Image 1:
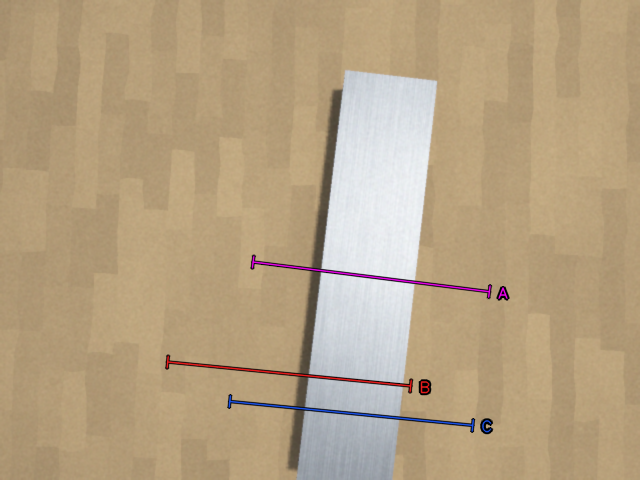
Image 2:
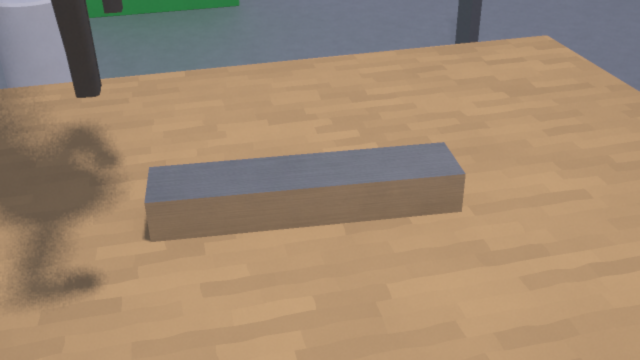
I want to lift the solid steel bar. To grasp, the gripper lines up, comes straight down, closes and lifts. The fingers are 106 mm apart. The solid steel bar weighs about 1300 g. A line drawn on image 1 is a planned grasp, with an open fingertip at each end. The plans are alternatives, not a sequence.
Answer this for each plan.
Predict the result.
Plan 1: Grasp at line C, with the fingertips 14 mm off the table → It swings in the fingers, since they grip too far from its center of mass.
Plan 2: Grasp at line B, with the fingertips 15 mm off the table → It swings in the fingers, since they grip too far from its center of mass.
